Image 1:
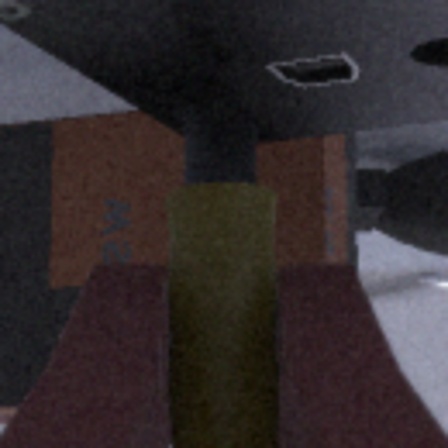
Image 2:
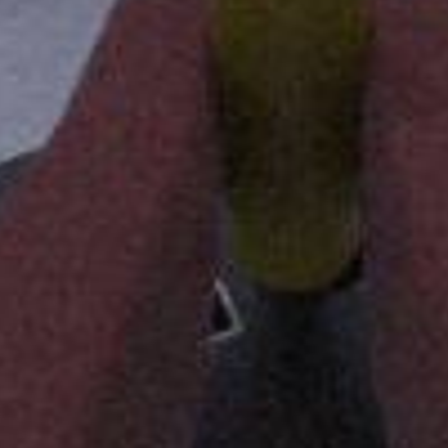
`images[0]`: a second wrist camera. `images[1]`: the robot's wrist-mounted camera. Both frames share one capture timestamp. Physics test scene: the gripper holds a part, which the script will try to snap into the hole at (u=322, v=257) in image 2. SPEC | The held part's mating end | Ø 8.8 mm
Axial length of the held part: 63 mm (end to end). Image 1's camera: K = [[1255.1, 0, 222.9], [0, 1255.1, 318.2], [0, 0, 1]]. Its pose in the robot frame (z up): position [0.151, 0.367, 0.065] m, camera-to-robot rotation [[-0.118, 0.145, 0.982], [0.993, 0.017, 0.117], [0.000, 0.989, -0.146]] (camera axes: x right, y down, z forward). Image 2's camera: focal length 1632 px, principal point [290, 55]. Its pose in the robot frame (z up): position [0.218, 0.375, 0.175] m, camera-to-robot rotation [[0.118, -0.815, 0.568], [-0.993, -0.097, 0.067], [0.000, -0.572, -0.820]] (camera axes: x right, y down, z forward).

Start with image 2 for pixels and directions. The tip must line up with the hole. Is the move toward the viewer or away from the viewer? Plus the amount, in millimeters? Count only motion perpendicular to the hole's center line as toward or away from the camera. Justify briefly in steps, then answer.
Image 2: tip at [294, 279], hole at [322, 257]
Image 1: tip at [219, 111], hole at [194, 89]
Let g be the gap along the axis, d the offset away from image 2's camera, and s the offset to the right in image 2
s ≈ -3.0 mm
In image 2 it looks -2.4 mm out along the axis: 0.47 g + 0.88 d + 0.02 s = -2.4
In image 1 it looks 2.7 mm out along the axis: 0.95 g + 0.32 d = 2.7
Solving: g = 4.6 mm, d = -5.1 mm
Final answer: 5.1 mm away
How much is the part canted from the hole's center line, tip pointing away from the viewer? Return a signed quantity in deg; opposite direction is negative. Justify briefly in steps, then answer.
Tip at [294, 279]
30 mm back along its center line: [290, 124]
If it were straight, that would be at [295, 129]
The difference has a component of 4.8 px away from the viewer
At about 9.17 px/mm, that's 4.8 / 9.17 = 0.5 mm
Its tail end leans asin(0.5 / 30) = 1° that way, so its tip points toward the viewer
Final answer: -1
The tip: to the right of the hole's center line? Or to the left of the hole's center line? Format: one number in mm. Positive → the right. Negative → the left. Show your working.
Tip at [294, 279], hole at [322, 257]
Gap along the axis ≈ 4.5 mm
Pushed straight in, it lands at [294, 297]
Its miss has a component of 27.5 px to the left
Scale that way ≈ 9.06 px/mm
Offset = 27.5 / 9.06 = 3.0 mm
Final answer: -3.0
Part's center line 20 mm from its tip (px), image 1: [221, 272]
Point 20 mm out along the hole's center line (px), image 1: [194, 243]
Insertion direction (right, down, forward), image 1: [0.00, -0.99, 0.15]
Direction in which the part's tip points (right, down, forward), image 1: [-0.01, -0.99, 0.13]
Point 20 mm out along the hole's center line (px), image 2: [326, 164]
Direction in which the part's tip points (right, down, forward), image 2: [0.01, 0.59, 0.81]
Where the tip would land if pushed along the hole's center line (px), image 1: [219, 76]
